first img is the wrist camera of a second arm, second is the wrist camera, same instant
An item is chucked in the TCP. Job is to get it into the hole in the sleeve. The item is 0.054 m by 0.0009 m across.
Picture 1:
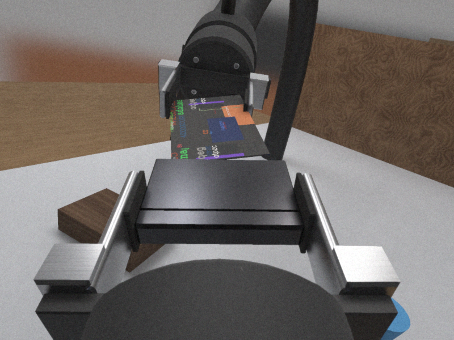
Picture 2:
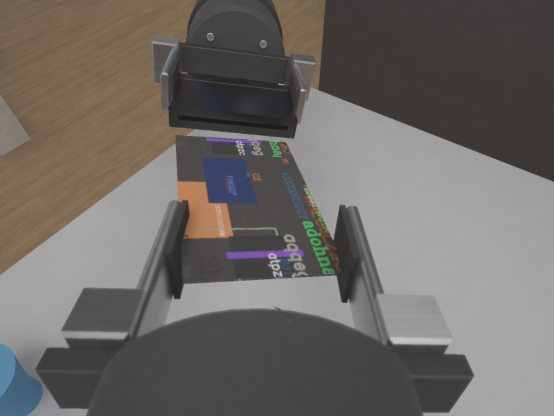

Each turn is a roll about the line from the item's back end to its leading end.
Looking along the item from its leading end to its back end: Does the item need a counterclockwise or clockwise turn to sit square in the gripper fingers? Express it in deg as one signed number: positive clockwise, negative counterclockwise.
9
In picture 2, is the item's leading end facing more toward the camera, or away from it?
away
